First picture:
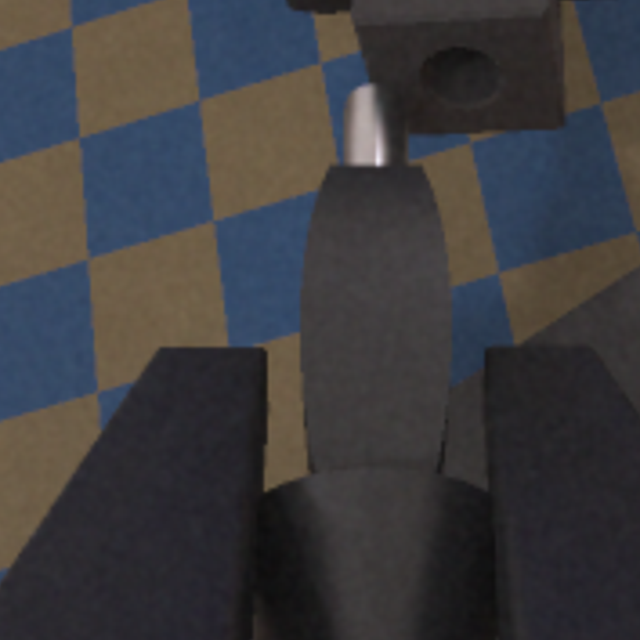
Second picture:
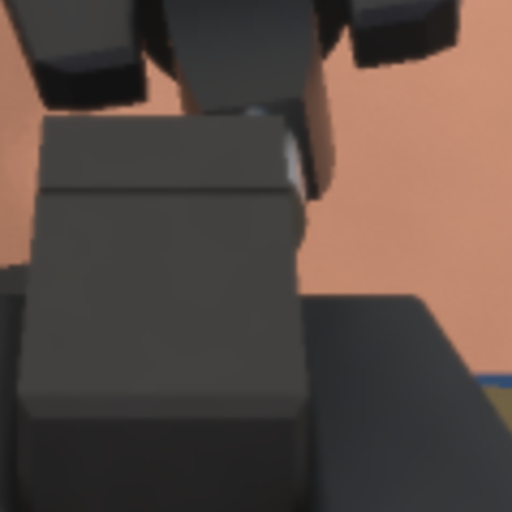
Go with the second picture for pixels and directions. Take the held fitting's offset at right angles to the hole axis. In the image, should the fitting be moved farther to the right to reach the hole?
No
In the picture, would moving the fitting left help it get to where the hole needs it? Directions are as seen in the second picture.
Yes
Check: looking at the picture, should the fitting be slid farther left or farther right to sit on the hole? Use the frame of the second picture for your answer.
Farther left
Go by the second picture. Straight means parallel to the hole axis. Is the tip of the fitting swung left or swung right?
It's swung right.
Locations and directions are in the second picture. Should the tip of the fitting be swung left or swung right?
It should be swung left.
